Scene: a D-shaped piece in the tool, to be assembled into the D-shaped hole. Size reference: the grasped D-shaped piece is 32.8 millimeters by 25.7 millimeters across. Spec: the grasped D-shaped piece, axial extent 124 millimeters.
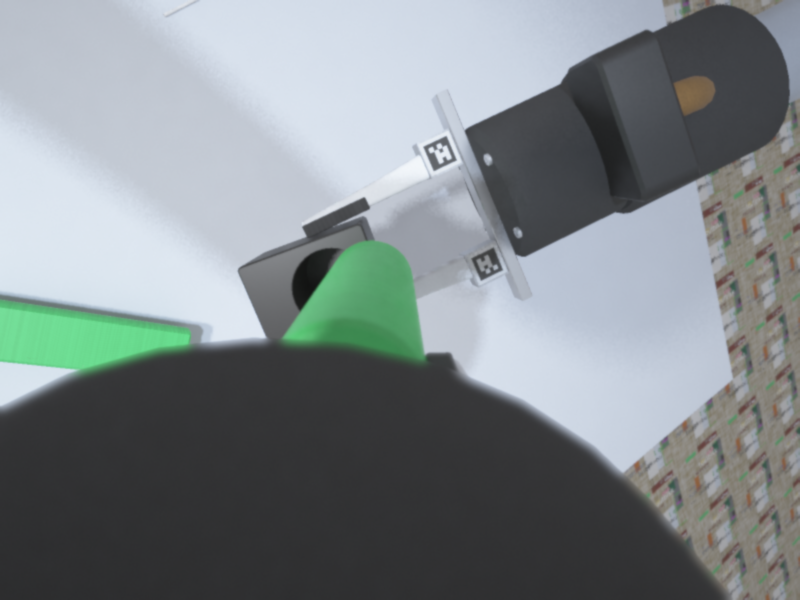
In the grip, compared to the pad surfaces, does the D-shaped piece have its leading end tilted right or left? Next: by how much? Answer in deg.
1 degree right

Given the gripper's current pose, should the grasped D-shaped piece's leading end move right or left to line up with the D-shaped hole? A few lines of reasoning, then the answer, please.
Leading end at (372, 280), D-shaped hole at (332, 288)
Gap along the axis ≈ 0.9 mm
Pushed straight in, it lands at (372, 280)
Its miss has a component of 40.0 px right
Scale that way ≈ 2.46 px/mm
Offset = 40.0 / 2.46 = 16.3 mm
=> Left

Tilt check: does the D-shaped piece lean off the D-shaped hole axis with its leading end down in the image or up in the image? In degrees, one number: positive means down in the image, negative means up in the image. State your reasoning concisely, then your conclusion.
Leading end at (372, 280)
50 mm back along its center line: (365, 310)
If it were straight, that would be at (368, 309)
The difference has a component of 1.0 px down in the image
At about 3.07 px/mm, that's 1.0 / 3.07 = 0.3 mm
Its back end leans asin(0.3 / 50) = 0° that way
=> 0

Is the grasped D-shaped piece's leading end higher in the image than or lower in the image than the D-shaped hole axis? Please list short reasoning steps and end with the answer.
Leading end at (372, 280), D-shaped hole at (332, 288)
Gap along the axis ≈ 0.9 mm
Pushed straight in, it lands at (372, 280)
Its miss has a component of 8.2 px up in the image
Scale that way ≈ 2.42 px/mm
Offset = 8.2 / 2.42 = 3.4 mm
=> Higher
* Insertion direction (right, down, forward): [-0.02, -0.21, 0.98]
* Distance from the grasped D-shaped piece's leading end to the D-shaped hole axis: 16.6 mm
